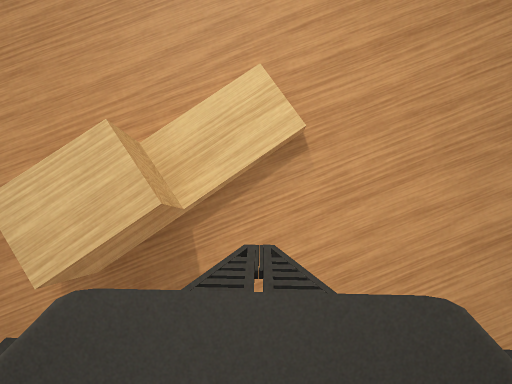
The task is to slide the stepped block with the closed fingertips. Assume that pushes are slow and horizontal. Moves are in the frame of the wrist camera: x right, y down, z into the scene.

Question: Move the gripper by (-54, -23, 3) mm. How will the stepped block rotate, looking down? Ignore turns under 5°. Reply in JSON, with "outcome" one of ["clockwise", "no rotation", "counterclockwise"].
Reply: {"outcome": "no rotation"}
